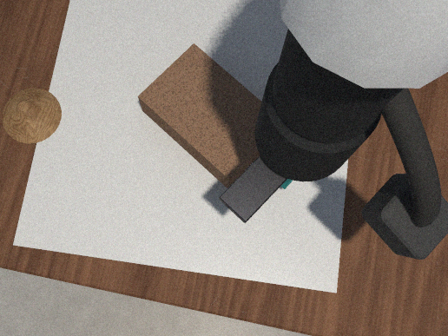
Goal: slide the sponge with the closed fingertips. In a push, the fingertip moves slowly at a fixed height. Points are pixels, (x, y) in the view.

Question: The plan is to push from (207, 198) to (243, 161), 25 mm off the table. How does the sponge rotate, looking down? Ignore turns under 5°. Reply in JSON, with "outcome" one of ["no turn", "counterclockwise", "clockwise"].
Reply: {"outcome": "counterclockwise"}
